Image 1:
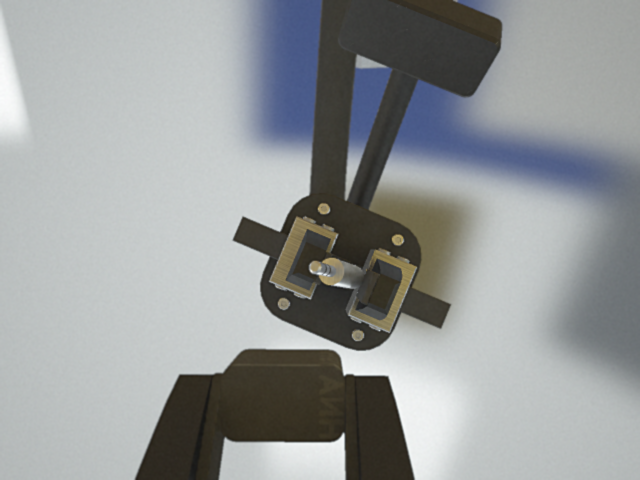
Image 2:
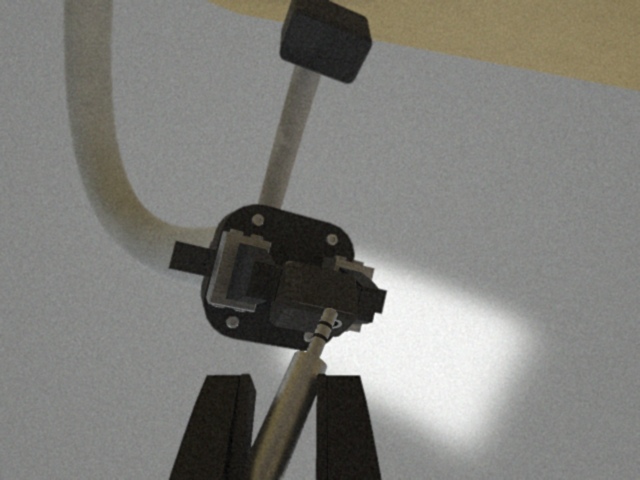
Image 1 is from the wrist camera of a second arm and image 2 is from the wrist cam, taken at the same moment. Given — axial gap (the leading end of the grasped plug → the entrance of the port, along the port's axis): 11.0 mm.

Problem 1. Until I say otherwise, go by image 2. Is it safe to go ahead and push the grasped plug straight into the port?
No. Tilt the grasped plug's back end 20.9 degrees right, pivoting on its tip. Shift the grasped plug 27.6 mm away from the camera. Then push it straight in.
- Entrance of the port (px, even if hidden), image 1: (266, 371)
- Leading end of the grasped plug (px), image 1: (314, 267)
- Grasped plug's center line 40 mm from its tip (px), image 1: (354, 277)
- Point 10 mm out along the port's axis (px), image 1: (271, 361)
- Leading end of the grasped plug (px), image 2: (331, 310)
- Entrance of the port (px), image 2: (332, 323)
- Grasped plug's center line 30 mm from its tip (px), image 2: (281, 429)
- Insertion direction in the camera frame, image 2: [0.00, -0.78, 0.63]
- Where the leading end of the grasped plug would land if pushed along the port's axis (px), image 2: (331, 274)
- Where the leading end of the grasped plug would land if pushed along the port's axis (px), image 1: (313, 268)

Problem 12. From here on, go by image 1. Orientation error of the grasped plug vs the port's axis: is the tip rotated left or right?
Left
